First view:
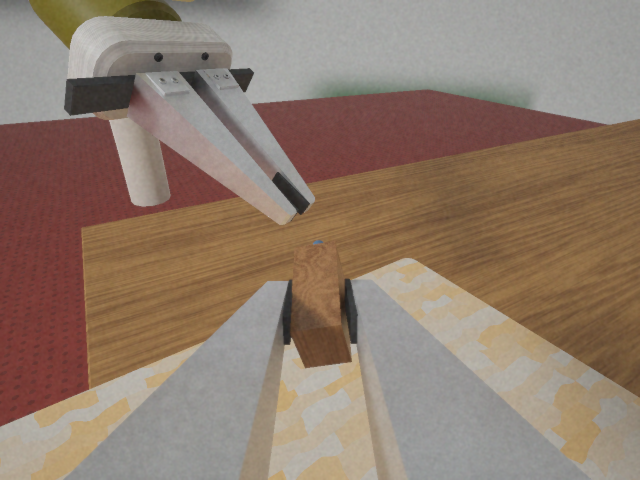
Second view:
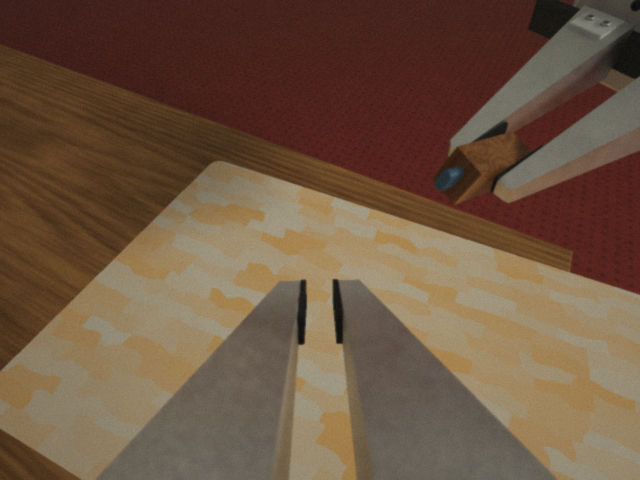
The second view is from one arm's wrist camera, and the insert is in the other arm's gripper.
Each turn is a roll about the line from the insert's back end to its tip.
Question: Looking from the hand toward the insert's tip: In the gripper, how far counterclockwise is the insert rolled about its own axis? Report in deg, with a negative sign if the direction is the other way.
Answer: 12
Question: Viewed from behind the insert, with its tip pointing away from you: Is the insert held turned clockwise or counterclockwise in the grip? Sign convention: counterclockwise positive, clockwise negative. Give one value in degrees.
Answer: 12
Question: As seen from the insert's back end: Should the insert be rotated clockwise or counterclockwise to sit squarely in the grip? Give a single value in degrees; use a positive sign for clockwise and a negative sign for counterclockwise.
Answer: 12
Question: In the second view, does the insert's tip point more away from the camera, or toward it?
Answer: Toward
